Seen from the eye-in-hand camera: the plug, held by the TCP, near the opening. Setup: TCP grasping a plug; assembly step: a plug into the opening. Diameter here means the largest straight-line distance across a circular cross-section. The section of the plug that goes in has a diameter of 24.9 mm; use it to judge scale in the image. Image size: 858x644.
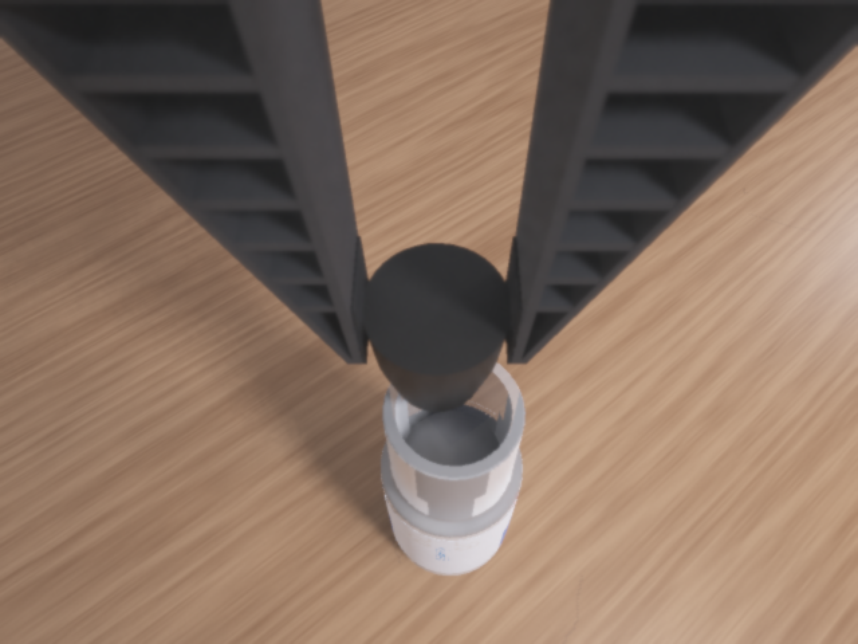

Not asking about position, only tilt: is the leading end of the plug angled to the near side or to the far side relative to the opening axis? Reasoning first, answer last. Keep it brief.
If it were straight, the plug would be seen about 29° from end-on
It's seen about 23° from end-on
Its top leans 29 - 23 = 6° to the near side, so its leading end points to the far side
Final answer: Far side
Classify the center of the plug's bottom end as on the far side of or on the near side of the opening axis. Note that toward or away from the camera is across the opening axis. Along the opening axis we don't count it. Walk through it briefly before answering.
Leading end at (436, 368), opening at (453, 409)
Gap along the axis ≈ 6.5 mm
Pushed straight in, it lands at (437, 382)
Its miss has a component of 26.8 px to the far side
Scale that way ≈ 4.11 px/mm
Offset = 26.8 / 4.11 = 6.5 mm
Final answer: Far side
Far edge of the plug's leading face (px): (437, 326)
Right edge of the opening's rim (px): (512, 410)
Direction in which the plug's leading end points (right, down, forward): [0.00, 0.48, 0.88]
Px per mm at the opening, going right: 4.6
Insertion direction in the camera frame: [0.00, 0.57, 0.82]
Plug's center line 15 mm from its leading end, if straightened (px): (436, 330)
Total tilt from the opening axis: 6 degrees
